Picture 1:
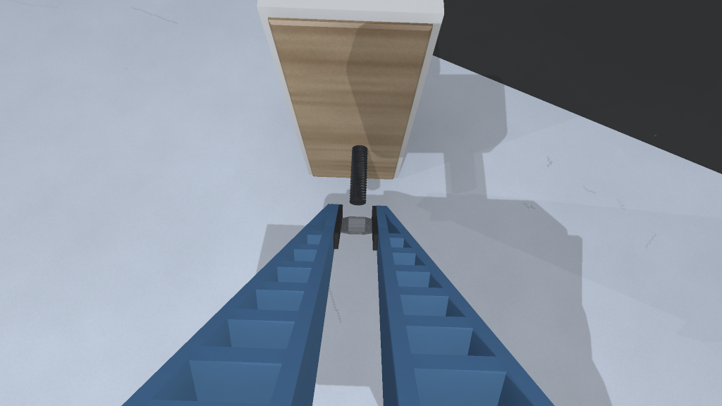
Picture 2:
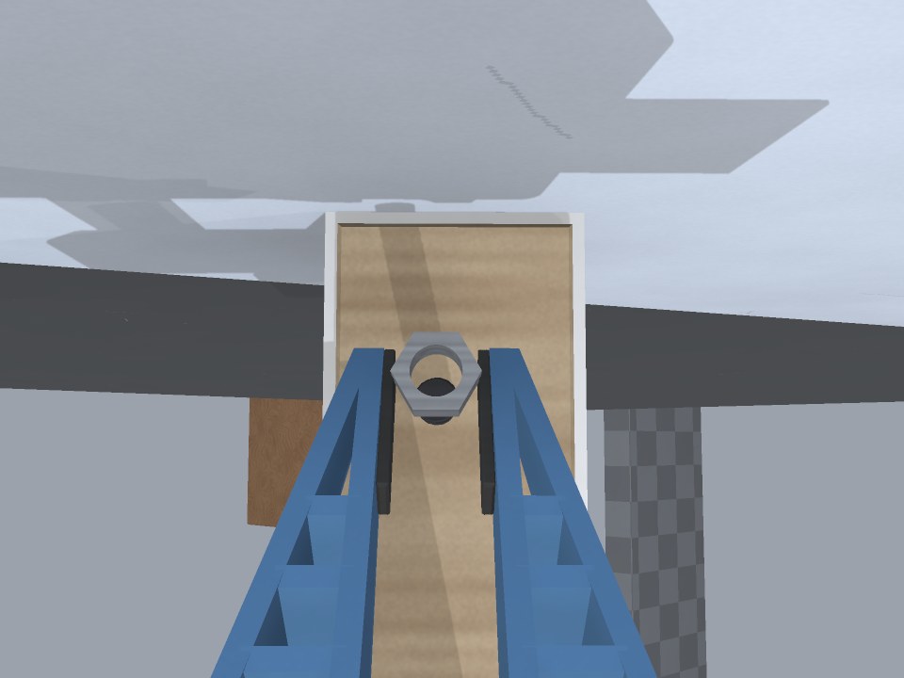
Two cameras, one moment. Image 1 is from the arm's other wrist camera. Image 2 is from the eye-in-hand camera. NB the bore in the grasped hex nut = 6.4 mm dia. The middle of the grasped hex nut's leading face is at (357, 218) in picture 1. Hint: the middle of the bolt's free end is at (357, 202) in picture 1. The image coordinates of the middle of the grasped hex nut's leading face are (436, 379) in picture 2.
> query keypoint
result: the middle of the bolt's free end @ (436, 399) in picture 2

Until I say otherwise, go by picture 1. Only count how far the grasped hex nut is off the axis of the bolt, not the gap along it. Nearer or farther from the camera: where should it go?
nearer

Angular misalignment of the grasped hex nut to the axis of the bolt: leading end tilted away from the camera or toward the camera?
toward

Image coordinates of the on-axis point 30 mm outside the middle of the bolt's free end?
(354, 290)

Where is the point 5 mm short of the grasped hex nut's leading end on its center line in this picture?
(356, 232)

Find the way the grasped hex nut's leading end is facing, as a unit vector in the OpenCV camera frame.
[0.03, -0.98, 0.19]

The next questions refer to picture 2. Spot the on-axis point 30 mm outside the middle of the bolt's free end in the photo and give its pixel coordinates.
(435, 387)

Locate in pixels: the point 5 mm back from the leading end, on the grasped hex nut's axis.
(436, 370)

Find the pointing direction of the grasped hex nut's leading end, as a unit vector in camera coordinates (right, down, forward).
[0.00, 0.25, 0.97]

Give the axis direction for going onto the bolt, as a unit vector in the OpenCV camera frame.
[-0.01, 0.10, 0.99]

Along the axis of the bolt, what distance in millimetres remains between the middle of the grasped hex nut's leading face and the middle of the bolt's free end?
5 mm

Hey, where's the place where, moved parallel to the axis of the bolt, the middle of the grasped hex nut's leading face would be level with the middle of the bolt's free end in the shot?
(436, 381)

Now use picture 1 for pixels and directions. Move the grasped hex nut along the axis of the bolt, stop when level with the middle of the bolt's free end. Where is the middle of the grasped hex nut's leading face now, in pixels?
(357, 205)
